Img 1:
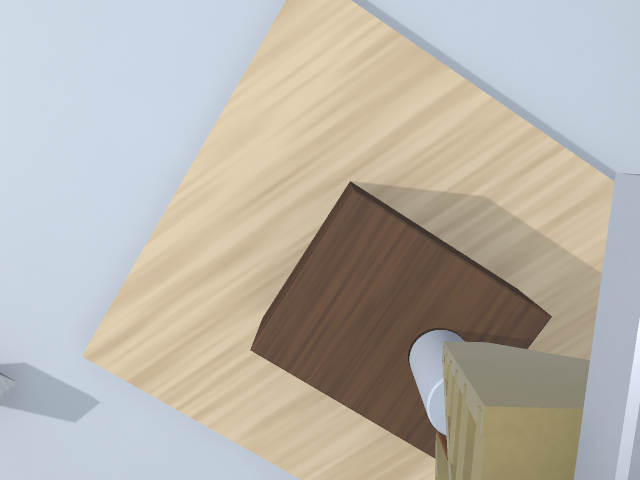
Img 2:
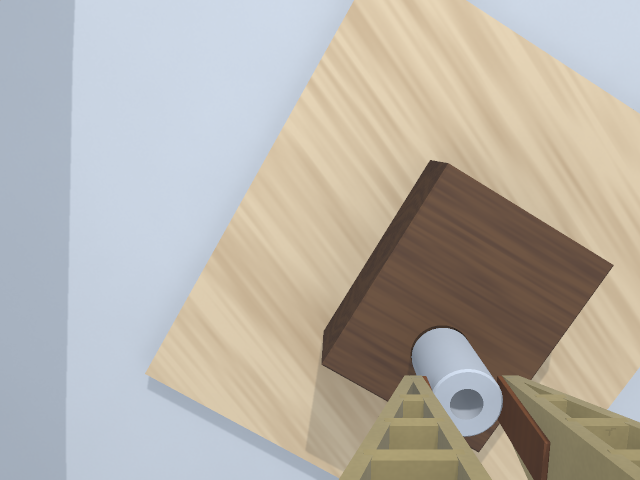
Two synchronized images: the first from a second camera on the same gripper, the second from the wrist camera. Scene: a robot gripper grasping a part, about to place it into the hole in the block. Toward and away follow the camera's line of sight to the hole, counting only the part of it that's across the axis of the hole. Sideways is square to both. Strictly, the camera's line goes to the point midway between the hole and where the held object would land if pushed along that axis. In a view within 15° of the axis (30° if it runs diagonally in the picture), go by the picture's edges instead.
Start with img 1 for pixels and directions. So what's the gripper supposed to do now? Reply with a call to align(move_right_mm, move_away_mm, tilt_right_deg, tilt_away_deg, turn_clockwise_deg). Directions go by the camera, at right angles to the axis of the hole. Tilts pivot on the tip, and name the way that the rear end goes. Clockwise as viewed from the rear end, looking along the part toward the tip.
align(-0.1, 0.0, 0, 0, 0)
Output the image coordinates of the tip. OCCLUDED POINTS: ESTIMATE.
(439, 358)
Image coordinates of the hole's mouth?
(438, 356)
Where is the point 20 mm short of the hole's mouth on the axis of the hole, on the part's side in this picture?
(456, 394)
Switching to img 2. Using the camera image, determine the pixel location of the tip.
(441, 356)
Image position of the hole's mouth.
(440, 354)
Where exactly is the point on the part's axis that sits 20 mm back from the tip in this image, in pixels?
(461, 394)
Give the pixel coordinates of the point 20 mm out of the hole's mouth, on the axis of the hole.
(459, 390)
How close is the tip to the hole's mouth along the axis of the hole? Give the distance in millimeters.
1.3 mm
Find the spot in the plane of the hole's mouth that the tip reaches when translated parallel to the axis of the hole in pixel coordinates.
(440, 354)
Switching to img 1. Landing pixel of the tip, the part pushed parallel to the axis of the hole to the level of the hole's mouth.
(438, 356)
